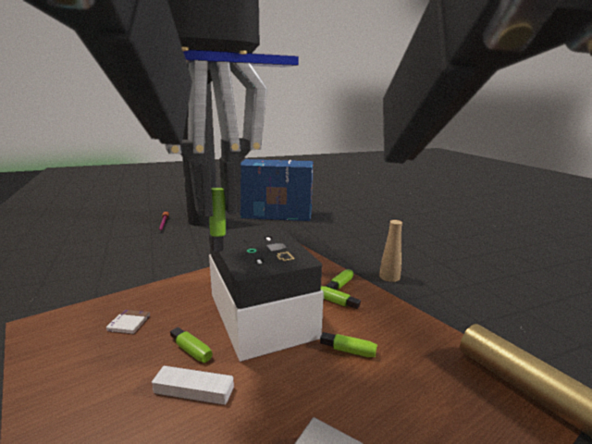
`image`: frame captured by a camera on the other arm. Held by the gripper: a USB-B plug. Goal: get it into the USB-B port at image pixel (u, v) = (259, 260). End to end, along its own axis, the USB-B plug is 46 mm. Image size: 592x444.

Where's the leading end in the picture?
(217, 250)

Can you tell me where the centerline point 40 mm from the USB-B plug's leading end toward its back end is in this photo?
(217, 196)

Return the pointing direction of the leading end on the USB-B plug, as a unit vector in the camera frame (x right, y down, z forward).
[-0.04, 0.98, 0.21]

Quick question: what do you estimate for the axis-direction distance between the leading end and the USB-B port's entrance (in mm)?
17.6 mm

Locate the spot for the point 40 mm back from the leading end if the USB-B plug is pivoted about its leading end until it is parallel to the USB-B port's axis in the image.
(214, 198)

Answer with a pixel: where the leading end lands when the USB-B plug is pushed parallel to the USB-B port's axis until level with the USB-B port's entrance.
(218, 271)

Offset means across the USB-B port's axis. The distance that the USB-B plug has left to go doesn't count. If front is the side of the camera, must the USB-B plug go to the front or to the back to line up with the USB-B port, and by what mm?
To the back, 13.5 mm.

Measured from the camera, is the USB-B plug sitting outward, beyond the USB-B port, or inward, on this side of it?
Inward

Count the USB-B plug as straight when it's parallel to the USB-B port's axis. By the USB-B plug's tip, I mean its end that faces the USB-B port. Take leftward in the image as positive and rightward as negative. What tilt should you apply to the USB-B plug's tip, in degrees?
-3°

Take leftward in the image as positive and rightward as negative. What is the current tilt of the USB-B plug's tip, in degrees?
3°

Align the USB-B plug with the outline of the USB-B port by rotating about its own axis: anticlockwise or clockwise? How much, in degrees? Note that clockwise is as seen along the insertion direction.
Hard to tell from this view: probably between 15 deg clockwise and 27 deg anticlockwise. I'd look again from closer, or from another side.

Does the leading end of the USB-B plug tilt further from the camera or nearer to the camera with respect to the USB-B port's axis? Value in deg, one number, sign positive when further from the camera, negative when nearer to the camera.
-7

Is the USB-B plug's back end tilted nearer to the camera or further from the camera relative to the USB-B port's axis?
further
